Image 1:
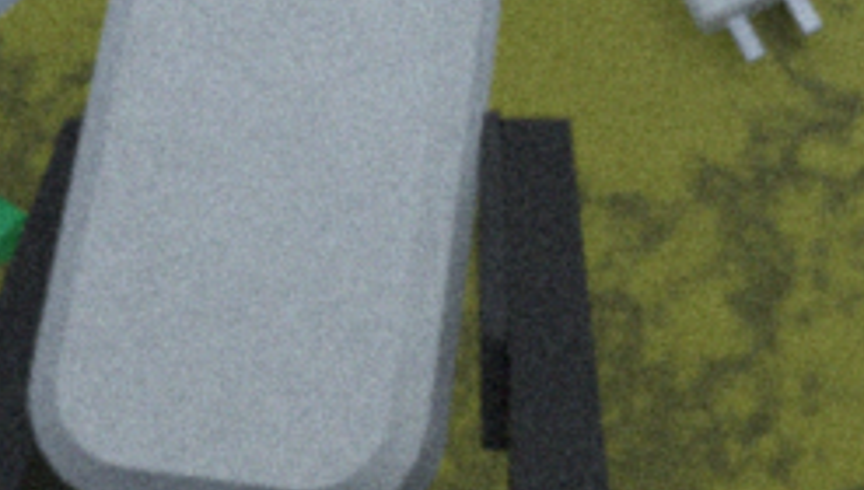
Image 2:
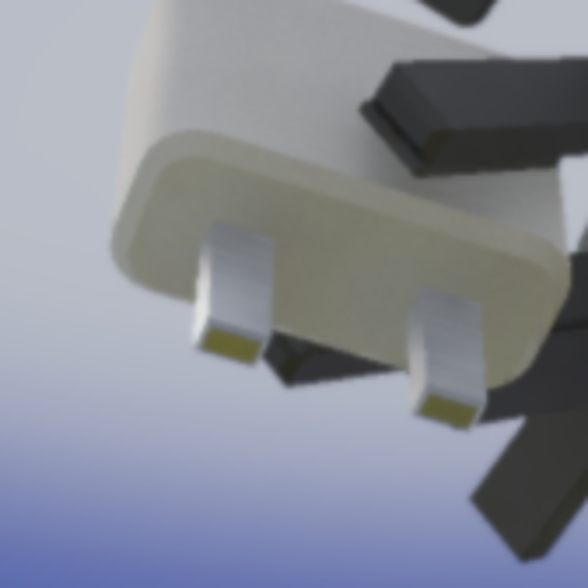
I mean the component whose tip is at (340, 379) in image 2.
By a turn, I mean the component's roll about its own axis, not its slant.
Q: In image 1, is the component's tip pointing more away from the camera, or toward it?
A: away
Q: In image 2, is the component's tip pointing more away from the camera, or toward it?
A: toward
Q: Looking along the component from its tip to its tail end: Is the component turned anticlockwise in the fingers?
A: yes
